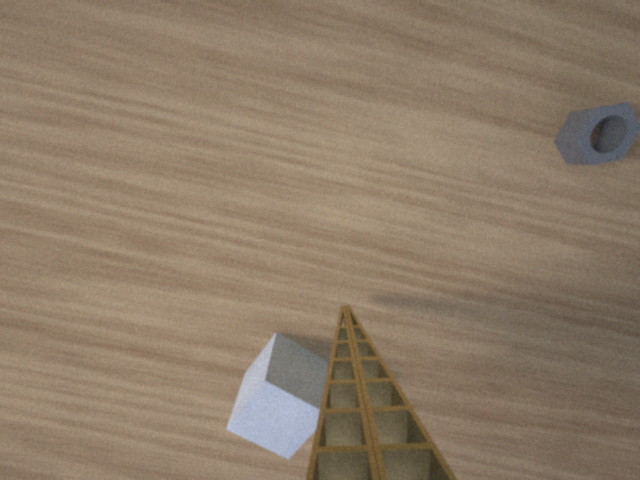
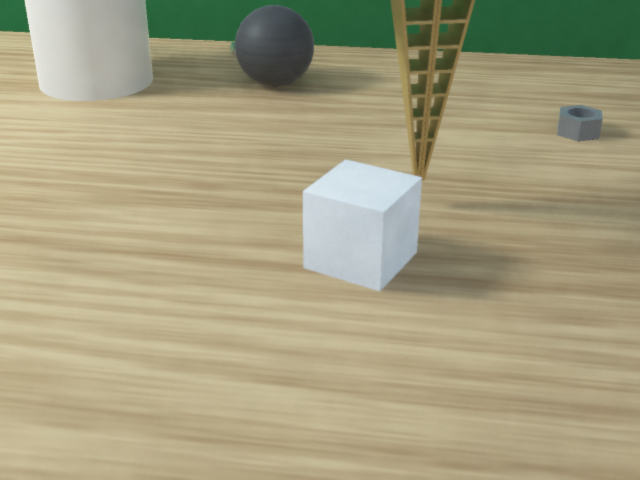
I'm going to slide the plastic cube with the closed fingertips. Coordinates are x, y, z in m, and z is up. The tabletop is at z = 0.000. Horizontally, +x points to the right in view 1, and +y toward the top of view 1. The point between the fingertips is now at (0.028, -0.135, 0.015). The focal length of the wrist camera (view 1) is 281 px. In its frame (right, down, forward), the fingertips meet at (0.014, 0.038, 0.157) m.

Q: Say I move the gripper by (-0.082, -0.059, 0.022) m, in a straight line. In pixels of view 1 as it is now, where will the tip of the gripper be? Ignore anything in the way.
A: (196, 424)

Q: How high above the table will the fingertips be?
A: 0.037 m

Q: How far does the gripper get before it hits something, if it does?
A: About 0.043 m
